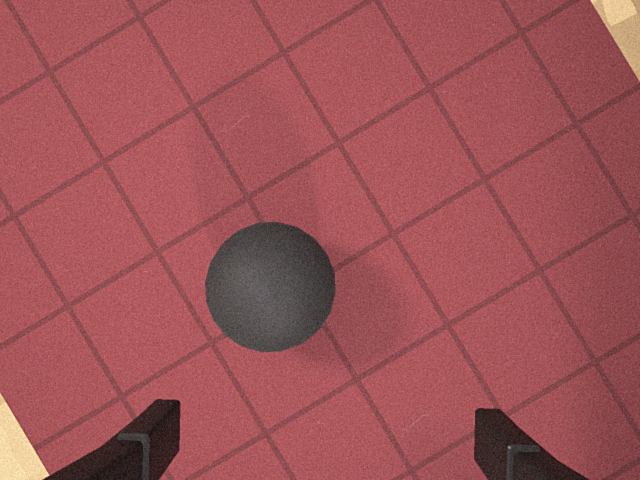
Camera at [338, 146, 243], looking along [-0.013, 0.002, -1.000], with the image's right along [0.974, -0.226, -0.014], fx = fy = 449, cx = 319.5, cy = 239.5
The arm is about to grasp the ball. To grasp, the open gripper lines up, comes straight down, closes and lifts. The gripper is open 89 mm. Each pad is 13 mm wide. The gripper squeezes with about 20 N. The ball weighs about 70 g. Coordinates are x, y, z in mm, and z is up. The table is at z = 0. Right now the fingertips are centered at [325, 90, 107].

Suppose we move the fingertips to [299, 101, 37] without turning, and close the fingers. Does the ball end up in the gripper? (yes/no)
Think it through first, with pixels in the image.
Open fingertips: [169, 351] and [363, 356]
Their height above the table: 37 mm
Way in: clear.
The fingers overlap it by 12 mm from their tips.
They meet a corner or a slope.
That's too steep for friction to hold.
Answer: no
